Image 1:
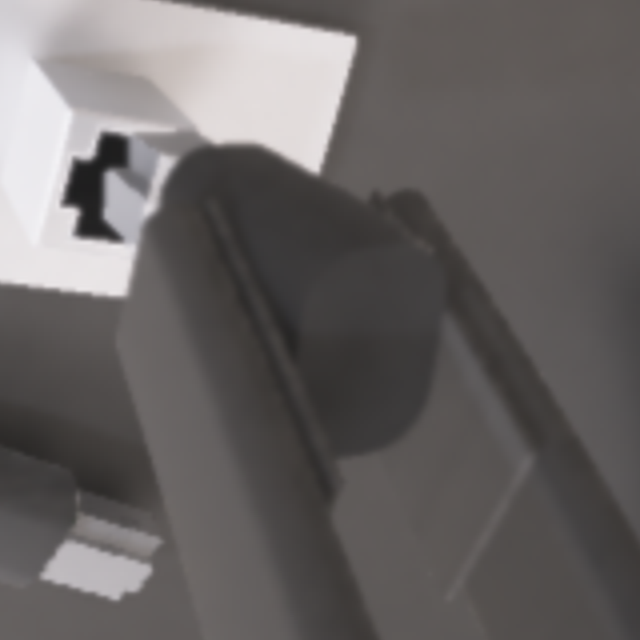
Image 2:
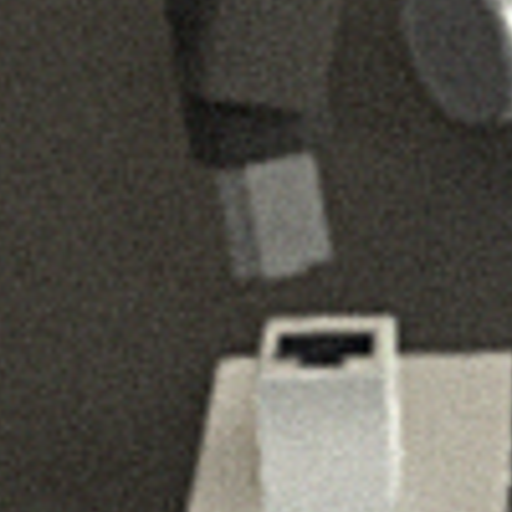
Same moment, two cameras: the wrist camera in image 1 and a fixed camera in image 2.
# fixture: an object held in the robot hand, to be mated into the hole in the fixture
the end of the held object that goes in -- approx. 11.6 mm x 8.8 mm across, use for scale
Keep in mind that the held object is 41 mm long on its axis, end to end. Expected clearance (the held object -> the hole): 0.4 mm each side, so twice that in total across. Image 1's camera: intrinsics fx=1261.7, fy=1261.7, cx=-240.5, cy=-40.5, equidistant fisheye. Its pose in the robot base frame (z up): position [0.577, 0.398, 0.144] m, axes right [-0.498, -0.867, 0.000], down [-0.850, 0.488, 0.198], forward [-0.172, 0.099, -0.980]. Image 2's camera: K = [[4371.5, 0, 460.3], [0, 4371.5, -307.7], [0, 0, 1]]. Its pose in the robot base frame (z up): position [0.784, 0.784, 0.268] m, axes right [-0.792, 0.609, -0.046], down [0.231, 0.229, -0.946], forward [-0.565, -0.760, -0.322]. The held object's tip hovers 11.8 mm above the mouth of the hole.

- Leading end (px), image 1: [158, 189]
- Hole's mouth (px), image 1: [117, 189]
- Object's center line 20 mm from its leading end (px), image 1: [243, 255]
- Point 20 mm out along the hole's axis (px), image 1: [174, 268]
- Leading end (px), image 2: [281, 259]
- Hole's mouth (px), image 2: [325, 345]
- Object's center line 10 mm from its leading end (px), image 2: [267, 182]
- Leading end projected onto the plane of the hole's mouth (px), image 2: [286, 347]
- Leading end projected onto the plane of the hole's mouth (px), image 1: [125, 148]

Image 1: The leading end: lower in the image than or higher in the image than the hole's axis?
Higher

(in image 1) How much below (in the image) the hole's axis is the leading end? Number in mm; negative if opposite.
-4.6

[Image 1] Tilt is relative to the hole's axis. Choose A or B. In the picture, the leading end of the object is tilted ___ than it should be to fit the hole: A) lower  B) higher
A

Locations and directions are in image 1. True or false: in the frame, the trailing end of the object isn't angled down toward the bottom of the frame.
True

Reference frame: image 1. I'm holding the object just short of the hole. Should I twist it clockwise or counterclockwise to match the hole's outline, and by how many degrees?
Clockwise, 10 degrees.

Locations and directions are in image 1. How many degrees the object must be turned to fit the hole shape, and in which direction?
10° clockwise

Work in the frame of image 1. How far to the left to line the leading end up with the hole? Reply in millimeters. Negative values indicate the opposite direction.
+0.5

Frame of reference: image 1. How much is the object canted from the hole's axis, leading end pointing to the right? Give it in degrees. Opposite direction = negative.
-3

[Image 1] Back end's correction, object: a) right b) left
b

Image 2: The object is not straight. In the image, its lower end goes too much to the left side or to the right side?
right

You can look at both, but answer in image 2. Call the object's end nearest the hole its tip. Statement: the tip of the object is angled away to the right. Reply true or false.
true
